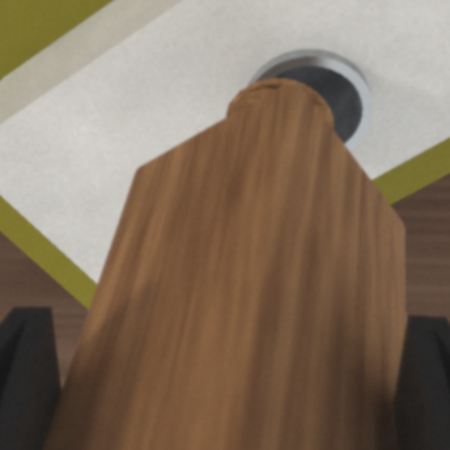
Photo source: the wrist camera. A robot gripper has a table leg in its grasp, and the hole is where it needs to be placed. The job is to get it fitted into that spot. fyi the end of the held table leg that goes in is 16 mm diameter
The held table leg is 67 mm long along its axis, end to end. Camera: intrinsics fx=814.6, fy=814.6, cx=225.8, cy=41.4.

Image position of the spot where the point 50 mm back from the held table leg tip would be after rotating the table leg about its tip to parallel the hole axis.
[302, 440]
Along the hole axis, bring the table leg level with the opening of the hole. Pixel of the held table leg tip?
[278, 94]
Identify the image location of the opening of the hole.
[308, 112]
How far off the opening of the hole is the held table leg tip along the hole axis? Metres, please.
0.0079 m
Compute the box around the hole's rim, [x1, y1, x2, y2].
[254, 65, 362, 156]
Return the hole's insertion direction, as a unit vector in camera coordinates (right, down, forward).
[0.02, -0.48, 0.88]
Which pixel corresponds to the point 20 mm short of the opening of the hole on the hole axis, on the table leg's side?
[319, 196]
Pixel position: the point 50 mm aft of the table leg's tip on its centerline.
[234, 416]
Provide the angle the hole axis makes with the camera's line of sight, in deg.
34°
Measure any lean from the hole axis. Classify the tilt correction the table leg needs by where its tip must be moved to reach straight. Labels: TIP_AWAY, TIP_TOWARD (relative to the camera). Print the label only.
TIP_TOWARD
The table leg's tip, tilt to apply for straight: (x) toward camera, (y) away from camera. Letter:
x
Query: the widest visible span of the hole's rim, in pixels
108 px
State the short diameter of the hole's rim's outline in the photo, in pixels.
90 px
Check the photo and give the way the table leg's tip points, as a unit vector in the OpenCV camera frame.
[0.14, -0.42, 0.89]
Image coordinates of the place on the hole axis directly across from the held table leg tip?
[312, 142]
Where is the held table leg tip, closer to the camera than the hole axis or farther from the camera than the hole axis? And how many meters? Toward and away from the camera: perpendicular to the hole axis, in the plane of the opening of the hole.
Closer, 0.0037 m
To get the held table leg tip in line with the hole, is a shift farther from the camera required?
Yes
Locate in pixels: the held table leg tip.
[280, 124]
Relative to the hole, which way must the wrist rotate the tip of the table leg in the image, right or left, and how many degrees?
Left, 7 degrees
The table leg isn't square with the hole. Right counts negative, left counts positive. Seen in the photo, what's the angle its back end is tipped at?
7°
